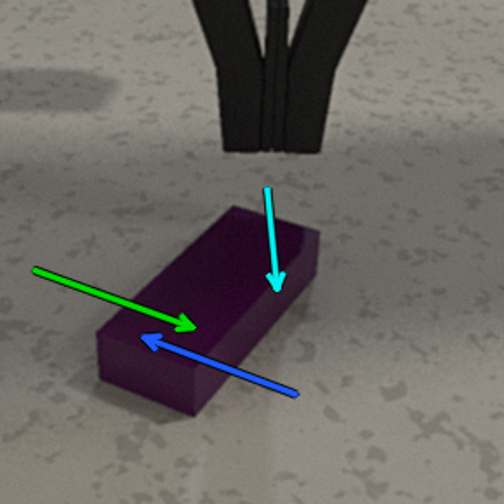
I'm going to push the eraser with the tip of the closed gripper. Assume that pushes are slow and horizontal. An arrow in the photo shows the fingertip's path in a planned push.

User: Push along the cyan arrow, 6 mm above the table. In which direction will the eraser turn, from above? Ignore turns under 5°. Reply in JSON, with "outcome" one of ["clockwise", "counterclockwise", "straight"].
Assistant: {"outcome": "clockwise"}
